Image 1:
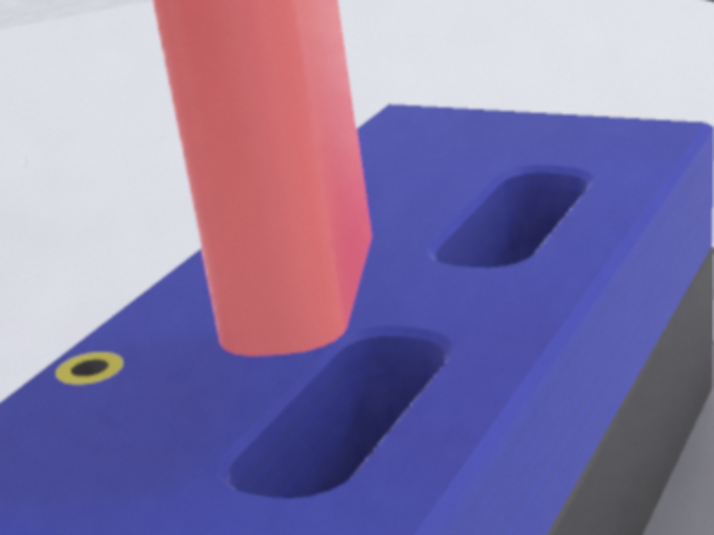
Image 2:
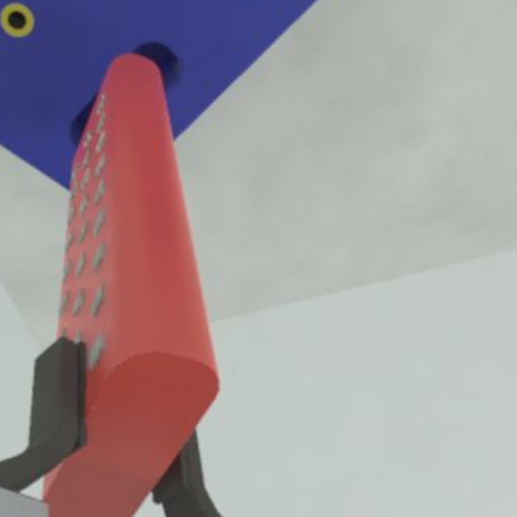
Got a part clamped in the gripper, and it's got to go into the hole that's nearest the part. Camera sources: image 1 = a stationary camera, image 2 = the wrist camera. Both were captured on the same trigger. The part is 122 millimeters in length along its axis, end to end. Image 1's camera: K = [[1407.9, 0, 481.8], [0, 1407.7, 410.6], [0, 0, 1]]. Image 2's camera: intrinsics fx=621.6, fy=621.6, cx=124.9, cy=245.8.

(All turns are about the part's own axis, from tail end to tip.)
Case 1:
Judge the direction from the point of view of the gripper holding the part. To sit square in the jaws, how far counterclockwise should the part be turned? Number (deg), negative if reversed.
-19
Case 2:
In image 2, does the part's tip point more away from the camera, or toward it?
Away
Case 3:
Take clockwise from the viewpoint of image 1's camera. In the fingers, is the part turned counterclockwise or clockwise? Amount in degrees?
Counterclockwise, 19 deg
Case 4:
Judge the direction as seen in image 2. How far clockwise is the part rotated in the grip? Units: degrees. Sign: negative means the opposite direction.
-19
